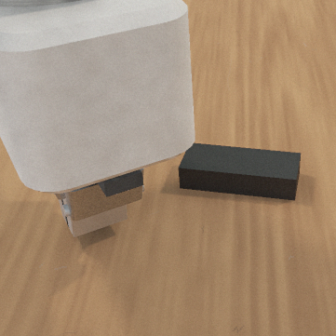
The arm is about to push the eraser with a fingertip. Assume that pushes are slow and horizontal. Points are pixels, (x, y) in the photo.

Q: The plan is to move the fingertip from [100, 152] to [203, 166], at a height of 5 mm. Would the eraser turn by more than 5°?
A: No.
